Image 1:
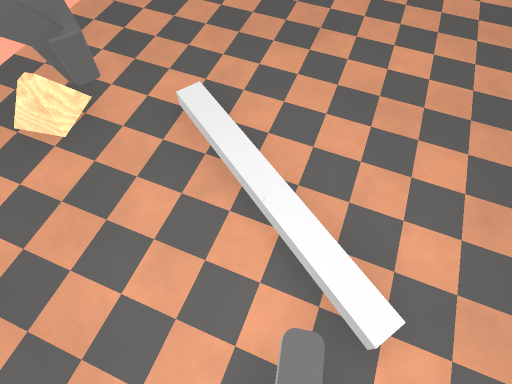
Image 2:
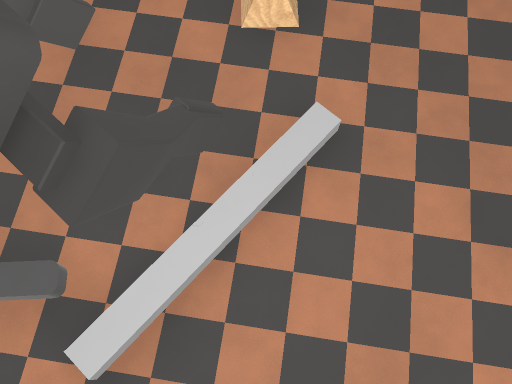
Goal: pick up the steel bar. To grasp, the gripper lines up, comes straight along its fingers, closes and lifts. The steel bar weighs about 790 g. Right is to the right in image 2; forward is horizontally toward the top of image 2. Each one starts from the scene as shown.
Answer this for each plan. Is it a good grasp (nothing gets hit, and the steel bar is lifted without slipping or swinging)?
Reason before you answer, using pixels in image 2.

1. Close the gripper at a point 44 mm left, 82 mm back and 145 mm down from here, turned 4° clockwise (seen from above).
Open fingertips: [81, 269] and [148, 347]
Their height above the table: 13 mm
Way in: a finger hits the pan at [29, 291].
Answer: No

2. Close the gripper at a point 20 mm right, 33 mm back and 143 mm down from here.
Open fingertips: [175, 203] and [248, 269]
Their height above the table: 14 mm
Way in: clear.
The fingers overlap it by 9 mm from their tips.
Width at the pads: 24 mm
Once gripped, the pads press on it head-on.
Weight: about 790 g
Center of mass: [216, 228]
The pads can hold that.
Answer: Yes

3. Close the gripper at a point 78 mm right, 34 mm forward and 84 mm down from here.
Open fingertips: [255, 78] and [342, 143]
Their height above the table: 73 mm
Way in: clear.
Between the pads: nothing. They close 63 mm short of it.
Answer: No

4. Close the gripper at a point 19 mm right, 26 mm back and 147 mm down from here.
Open fingertips: [175, 197] and [247, 261]
Their height above the table: 10 mm
Way in: clear.
The fingers overlap it by 14 mm from their tips.
Width at the pads: 24 mm
Once gripped, the pads press on it head-on.
Weight: about 790 g
Center of mass: [216, 228]
The pads can hold that.
Answer: Yes

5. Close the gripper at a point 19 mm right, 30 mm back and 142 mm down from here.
Open fingertips: [174, 198] and [247, 264]
Their height above the table: 15 mm
Way in: clear.
The fingers overlap it by 7 mm from their tips.
Width at the pads: 24 mm
Once gripped, the pads press on it head-on.
Weight: about 790 g
Center of mass: [216, 228]
The pads can hold that.
Answer: Yes

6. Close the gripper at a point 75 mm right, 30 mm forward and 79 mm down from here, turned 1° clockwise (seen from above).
Open fingertips: [252, 78] and [338, 146]
Their height above the table: 78 mm
Way in: clear.
Between the pads: nothing. They close 69 mm short of it.
Answer: No
